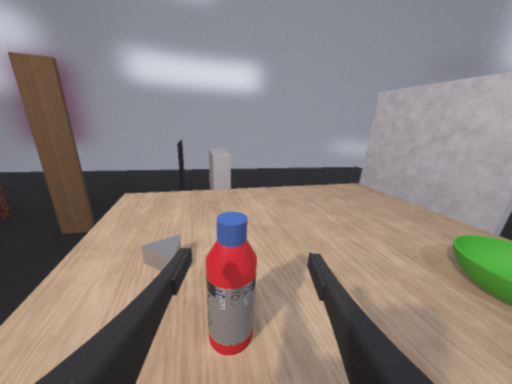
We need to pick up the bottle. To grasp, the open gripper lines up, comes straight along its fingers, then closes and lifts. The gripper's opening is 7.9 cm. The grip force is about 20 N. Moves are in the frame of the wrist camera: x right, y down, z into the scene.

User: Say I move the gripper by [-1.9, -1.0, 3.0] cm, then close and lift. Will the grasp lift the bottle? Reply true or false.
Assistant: false
